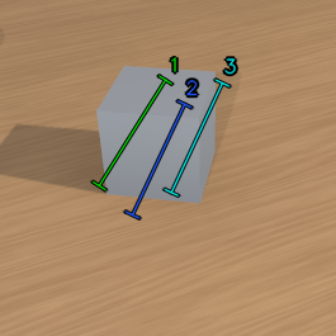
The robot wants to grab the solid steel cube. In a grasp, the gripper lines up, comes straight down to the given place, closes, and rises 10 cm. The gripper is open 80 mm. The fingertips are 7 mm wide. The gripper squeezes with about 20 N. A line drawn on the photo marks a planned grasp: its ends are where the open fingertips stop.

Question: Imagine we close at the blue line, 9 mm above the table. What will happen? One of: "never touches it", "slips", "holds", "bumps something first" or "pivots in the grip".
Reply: holds
